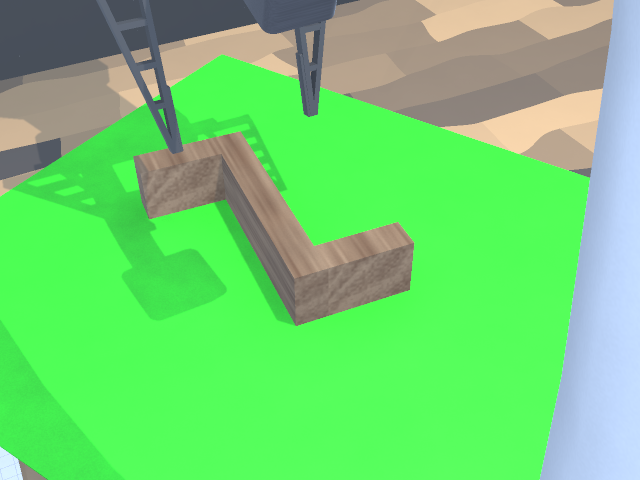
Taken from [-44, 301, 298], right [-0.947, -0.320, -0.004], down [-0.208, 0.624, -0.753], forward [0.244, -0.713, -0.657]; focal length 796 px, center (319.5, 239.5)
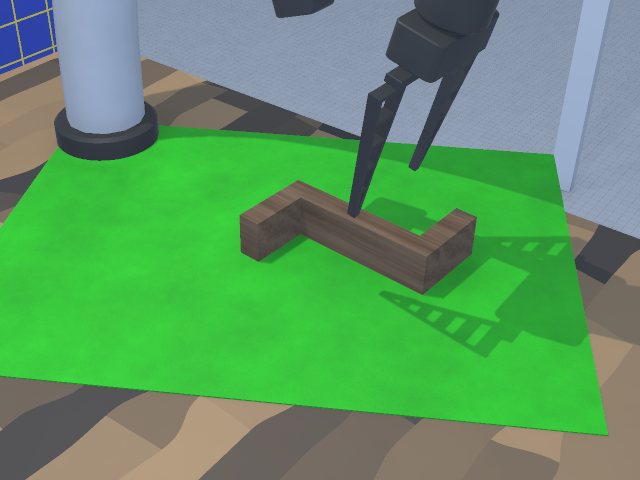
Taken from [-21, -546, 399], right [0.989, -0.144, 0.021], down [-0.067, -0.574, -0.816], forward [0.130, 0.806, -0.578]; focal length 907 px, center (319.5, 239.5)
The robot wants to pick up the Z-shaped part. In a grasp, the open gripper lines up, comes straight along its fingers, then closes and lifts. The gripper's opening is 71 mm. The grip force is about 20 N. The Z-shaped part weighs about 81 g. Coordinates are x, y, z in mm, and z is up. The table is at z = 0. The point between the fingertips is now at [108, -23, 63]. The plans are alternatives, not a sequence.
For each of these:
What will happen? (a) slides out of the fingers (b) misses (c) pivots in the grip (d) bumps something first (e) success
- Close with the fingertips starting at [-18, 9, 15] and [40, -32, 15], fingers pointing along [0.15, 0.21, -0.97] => b
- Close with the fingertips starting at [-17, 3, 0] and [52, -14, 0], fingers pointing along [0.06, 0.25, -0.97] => d
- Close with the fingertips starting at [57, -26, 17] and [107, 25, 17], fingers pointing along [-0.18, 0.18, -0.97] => e
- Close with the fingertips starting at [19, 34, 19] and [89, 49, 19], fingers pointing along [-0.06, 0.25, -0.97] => a
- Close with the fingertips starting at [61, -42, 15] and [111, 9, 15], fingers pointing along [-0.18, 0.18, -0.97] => e
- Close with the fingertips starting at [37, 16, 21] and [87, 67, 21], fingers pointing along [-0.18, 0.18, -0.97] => d
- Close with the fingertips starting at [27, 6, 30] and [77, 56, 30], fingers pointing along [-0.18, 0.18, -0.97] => d
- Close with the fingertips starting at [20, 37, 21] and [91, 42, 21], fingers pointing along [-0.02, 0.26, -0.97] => a
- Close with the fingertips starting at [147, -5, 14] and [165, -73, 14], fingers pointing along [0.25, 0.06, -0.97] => c
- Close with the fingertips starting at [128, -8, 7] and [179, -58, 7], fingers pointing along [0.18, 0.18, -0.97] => e
